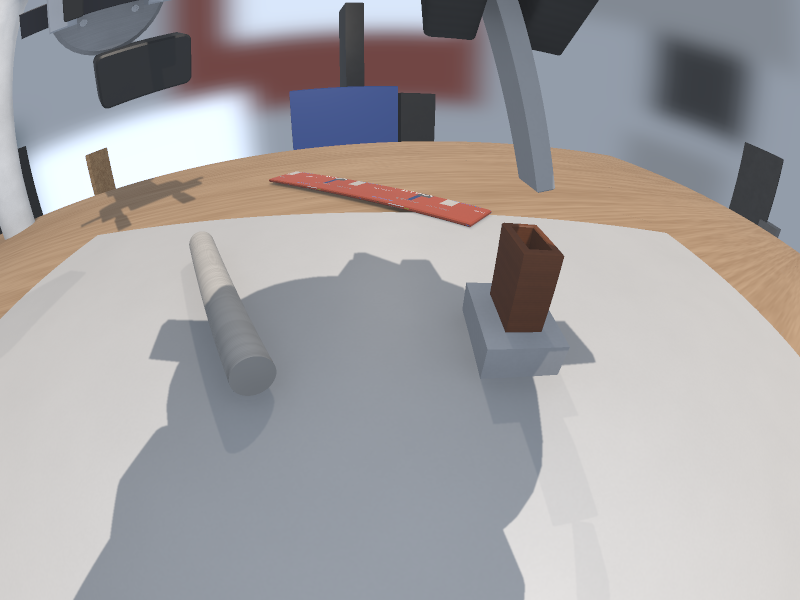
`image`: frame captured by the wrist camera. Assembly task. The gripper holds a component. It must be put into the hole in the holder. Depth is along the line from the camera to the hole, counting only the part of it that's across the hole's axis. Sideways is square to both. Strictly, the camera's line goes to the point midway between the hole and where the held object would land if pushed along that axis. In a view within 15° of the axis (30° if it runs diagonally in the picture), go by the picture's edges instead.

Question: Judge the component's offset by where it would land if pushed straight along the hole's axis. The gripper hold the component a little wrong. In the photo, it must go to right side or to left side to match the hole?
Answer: Right side

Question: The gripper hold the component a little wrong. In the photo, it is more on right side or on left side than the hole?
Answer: Left side

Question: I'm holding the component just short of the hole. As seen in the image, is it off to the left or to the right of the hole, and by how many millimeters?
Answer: To the left, 1.0 mm

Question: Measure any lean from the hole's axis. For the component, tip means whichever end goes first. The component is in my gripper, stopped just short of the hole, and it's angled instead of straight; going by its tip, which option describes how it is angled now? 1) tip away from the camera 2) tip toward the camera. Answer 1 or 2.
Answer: 1

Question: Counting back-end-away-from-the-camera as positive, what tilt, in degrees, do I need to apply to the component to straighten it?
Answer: 8 degrees

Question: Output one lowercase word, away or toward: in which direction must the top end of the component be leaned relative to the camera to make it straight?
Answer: away

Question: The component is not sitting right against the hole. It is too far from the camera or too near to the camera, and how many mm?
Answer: Too far from the camera, by 2.9 mm.

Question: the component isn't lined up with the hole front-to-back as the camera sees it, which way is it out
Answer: back, away from the camera

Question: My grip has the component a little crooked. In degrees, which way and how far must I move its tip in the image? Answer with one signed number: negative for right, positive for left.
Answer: 15°

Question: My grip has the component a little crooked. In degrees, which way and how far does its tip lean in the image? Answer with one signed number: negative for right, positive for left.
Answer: -15°
